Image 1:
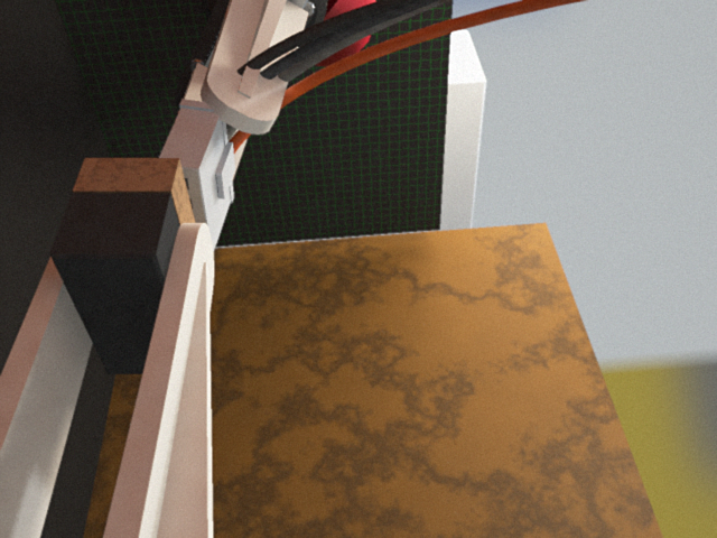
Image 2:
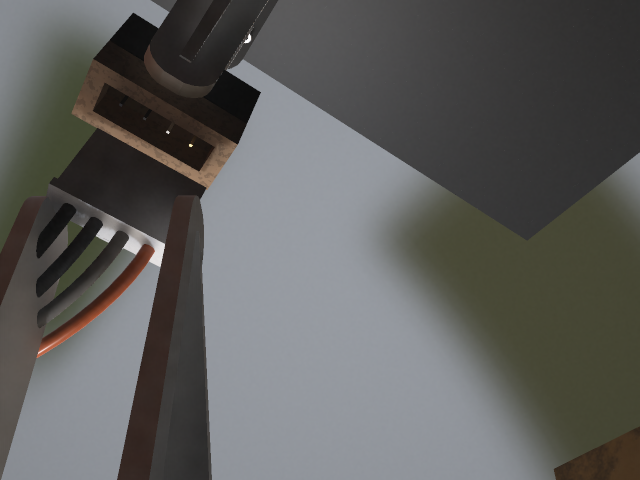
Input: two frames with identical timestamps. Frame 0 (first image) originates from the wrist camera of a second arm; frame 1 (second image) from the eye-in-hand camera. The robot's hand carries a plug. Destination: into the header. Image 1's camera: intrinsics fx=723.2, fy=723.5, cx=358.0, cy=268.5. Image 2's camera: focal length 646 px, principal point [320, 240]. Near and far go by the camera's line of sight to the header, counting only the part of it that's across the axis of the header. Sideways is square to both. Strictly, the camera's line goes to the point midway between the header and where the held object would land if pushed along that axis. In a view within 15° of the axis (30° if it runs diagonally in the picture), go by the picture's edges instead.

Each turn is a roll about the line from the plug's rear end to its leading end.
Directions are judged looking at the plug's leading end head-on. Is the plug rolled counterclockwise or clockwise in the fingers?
Counterclockwise

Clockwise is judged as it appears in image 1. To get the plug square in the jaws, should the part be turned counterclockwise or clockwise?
Clockwise

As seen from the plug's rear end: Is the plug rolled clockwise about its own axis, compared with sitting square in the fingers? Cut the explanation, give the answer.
Yes
